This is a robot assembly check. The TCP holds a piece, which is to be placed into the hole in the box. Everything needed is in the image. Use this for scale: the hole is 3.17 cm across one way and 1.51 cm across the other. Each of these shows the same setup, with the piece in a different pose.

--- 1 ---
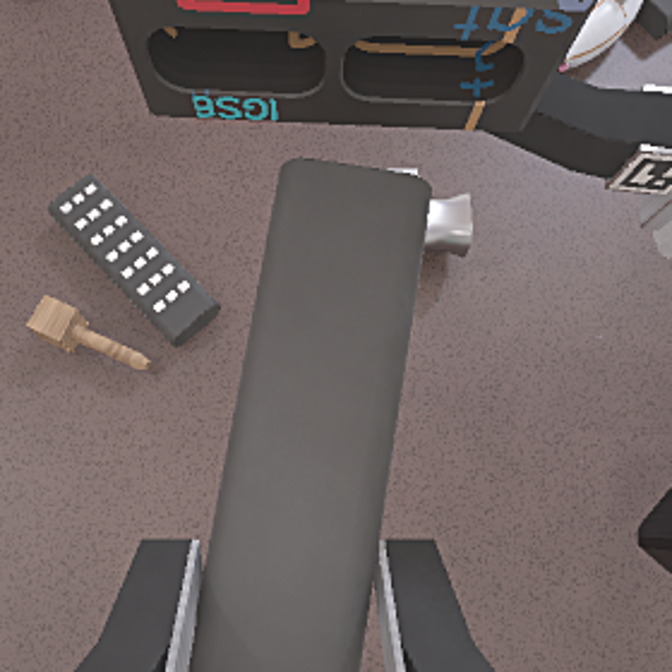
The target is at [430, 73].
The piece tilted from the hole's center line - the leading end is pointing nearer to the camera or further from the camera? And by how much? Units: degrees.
Further, 0.9°
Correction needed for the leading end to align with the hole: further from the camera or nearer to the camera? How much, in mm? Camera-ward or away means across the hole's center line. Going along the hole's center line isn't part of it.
Nearer, 12.9 mm
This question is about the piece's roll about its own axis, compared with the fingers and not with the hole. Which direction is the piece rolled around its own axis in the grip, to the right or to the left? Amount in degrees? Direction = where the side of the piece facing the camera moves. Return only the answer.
Left, 1.1°

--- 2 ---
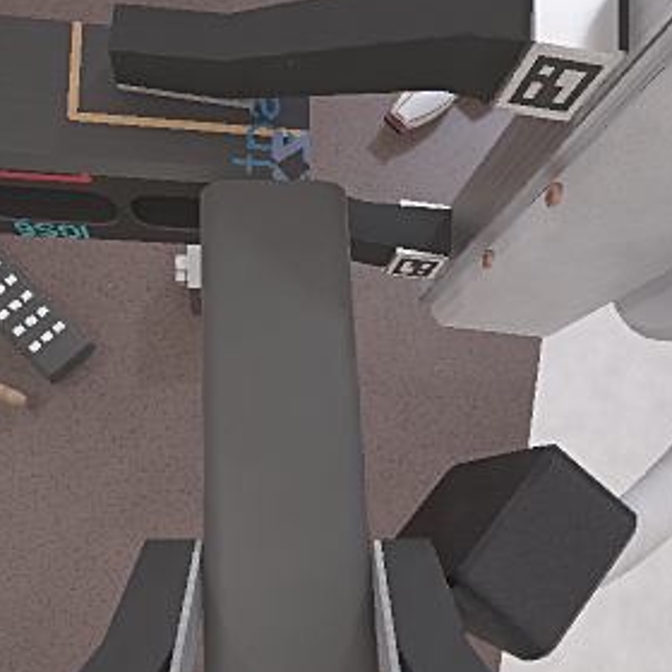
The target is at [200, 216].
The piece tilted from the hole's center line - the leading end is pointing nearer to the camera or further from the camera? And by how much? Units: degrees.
Further, 5.8°
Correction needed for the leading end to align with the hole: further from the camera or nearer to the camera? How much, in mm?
Further, 13.4 mm
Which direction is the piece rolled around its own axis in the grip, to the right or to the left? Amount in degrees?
Right, 3.7°

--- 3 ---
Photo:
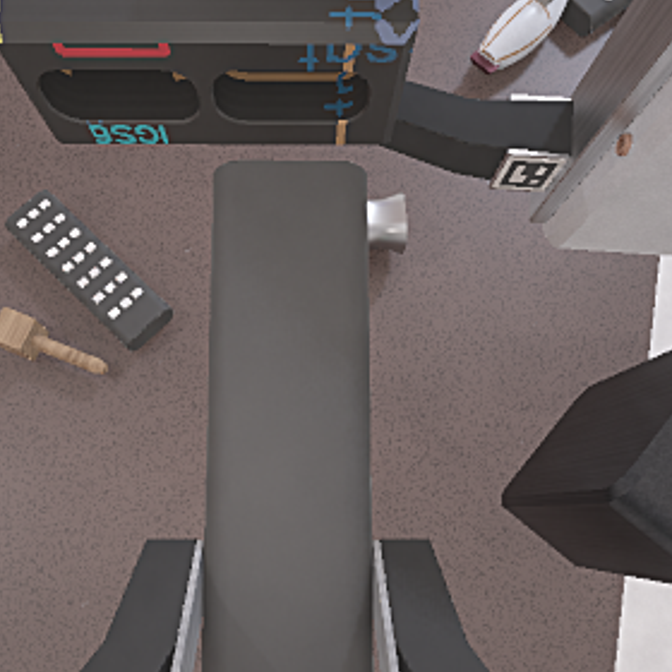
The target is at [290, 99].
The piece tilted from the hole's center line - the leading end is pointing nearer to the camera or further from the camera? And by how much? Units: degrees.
0.0°
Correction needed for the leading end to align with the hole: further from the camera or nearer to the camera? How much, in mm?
0.0 mm
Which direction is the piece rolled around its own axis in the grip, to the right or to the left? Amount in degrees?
0.0°

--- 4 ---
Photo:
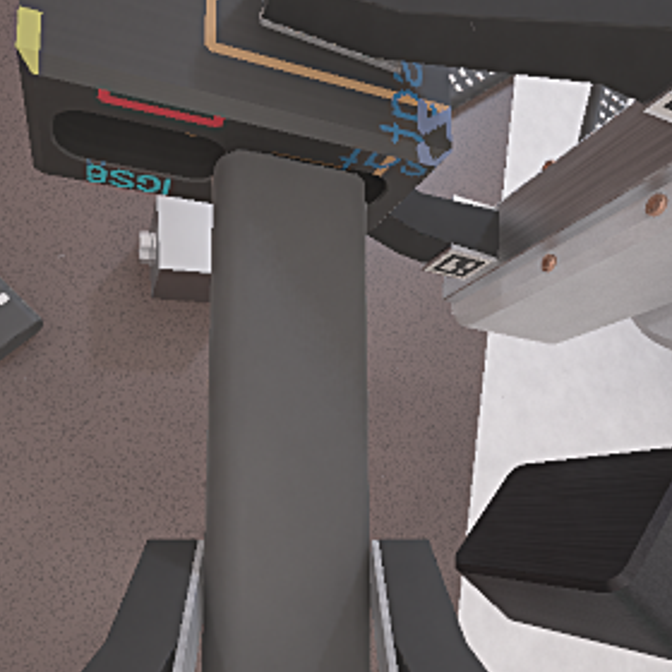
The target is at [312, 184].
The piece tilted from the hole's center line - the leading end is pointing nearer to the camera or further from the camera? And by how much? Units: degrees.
0.0°
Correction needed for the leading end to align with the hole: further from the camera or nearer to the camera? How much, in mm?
Further, 5.1 mm
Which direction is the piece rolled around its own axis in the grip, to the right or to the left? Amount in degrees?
Right, 19.6°
